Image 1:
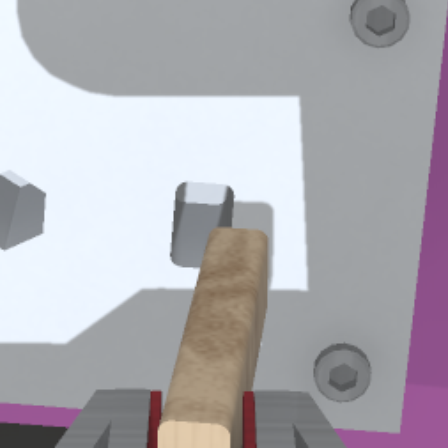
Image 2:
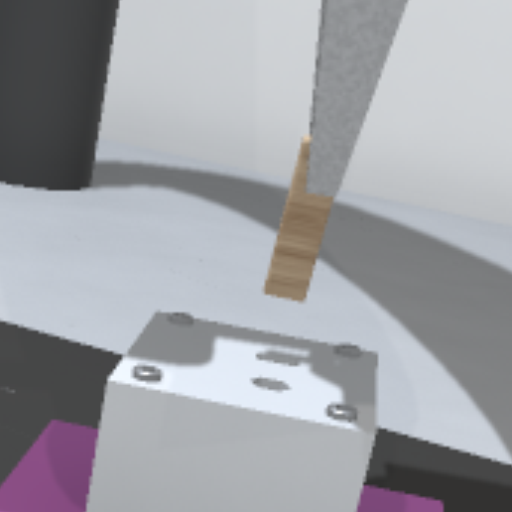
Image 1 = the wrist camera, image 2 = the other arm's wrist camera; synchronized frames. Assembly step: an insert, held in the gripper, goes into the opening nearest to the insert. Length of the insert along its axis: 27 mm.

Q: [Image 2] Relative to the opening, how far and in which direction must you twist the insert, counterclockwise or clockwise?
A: Twist it 4° clockwise.
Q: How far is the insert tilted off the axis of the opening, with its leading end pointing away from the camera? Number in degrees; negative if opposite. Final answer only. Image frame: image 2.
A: +7
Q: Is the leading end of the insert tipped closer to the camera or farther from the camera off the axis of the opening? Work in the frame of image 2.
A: farther
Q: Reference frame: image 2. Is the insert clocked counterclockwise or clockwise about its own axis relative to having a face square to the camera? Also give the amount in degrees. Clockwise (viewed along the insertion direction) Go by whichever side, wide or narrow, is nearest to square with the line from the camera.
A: Unclear from this view: somewhere between 18° clockwise and 15° counterclockwise. I'd look again from closer, or from another side.
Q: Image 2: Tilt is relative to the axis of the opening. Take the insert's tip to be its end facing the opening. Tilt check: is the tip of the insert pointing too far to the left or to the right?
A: left
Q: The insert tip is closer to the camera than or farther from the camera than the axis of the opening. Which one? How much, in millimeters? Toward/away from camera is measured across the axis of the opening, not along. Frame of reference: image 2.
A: 2.8 mm farther
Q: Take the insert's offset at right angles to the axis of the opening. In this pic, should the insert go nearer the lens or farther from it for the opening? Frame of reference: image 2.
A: Nearer
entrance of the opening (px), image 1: x=202, y=225
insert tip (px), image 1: x=238, y=272
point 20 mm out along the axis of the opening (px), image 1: x=200, y=338
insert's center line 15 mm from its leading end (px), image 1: x=215, y=373
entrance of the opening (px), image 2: x=277, y=359
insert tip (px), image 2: x=284, y=293
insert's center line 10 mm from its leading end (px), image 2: x=298, y=240
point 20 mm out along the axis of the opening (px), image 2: x=301, y=249
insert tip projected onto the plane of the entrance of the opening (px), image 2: x=271, y=354
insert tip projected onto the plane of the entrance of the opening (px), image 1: x=236, y=213
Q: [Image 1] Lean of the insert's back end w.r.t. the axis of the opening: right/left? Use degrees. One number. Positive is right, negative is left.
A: -7
